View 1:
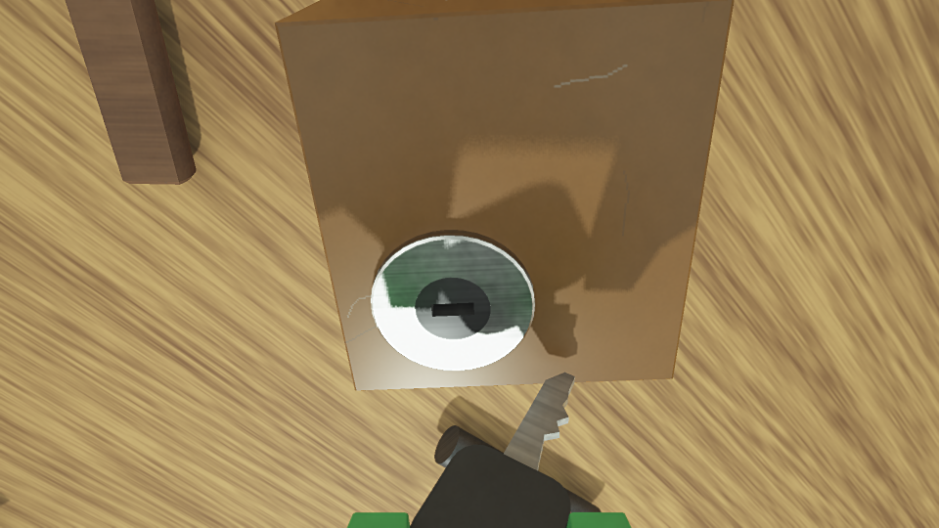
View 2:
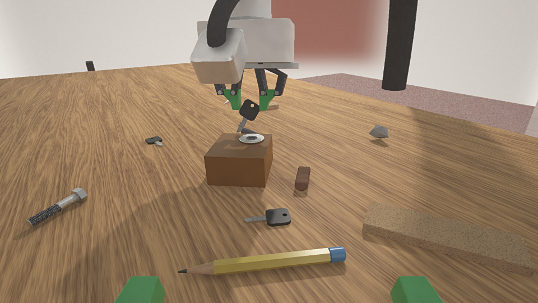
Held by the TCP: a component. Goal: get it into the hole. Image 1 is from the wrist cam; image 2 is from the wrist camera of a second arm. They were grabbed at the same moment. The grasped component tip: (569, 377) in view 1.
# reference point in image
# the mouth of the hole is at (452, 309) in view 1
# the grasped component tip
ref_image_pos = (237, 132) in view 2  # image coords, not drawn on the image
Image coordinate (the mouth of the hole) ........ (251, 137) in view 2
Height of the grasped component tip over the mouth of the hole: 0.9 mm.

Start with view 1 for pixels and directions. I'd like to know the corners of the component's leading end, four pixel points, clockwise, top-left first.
(564, 372), (575, 376), (574, 382), (564, 378)
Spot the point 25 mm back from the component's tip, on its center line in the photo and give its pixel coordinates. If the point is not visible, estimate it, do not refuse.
(502, 501)
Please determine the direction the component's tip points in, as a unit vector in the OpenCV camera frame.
[0.50, -0.63, 0.59]
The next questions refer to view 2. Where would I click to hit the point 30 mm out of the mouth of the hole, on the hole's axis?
(250, 110)
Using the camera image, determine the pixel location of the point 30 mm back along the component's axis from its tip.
(250, 109)
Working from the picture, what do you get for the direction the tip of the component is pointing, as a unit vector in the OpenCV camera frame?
[-0.51, 0.83, 0.23]
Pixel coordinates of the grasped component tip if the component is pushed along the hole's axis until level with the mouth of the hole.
(237, 132)
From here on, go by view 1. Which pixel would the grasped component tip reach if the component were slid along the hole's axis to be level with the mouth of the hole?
(569, 374)
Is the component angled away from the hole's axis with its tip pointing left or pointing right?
Right
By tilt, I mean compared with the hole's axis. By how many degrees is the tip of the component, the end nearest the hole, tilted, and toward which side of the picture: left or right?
31° to the right
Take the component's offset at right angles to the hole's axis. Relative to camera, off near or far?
Far
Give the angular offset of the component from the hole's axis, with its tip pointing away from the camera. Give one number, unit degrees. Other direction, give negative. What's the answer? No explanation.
-13
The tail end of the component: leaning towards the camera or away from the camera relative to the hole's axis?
Away
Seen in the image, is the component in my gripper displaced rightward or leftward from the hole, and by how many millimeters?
Rightward, 18.8 mm
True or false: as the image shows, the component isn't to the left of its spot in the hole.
True
